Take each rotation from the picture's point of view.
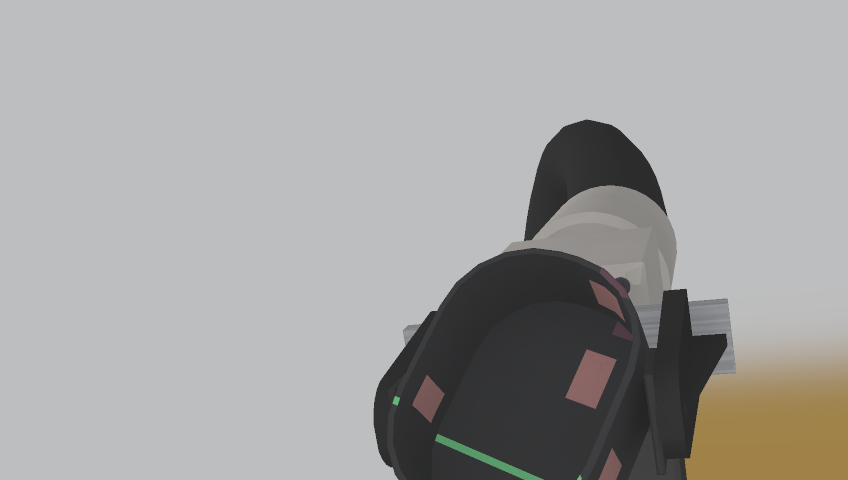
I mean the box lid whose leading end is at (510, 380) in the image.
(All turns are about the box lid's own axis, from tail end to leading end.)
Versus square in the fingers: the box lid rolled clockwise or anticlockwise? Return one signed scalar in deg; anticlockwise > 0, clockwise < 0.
-24
